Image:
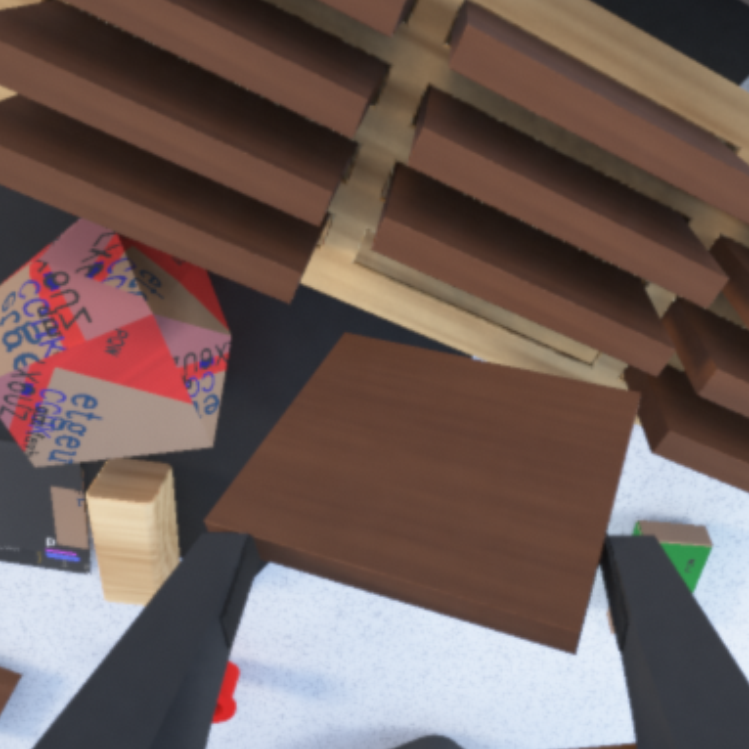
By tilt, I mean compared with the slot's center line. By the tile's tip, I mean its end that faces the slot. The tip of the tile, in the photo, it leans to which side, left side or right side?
right
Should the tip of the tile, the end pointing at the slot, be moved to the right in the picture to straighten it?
No
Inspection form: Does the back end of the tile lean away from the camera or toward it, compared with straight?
The back end leans 9° away from the camera.
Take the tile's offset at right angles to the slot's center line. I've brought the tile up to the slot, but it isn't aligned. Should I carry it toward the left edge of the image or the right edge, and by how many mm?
The right edge, 1 mm
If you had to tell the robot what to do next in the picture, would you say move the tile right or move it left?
I'd say move it right.
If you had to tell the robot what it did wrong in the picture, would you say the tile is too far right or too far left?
I'd say it's too far left.
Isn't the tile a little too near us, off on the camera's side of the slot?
No
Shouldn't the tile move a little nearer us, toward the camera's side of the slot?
Yes
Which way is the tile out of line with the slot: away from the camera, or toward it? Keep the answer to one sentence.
It is out of line away from the camera.
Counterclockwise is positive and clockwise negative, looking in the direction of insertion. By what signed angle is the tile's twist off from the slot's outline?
+25°
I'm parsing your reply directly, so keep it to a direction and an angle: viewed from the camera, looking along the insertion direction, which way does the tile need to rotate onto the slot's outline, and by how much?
clockwise 25°
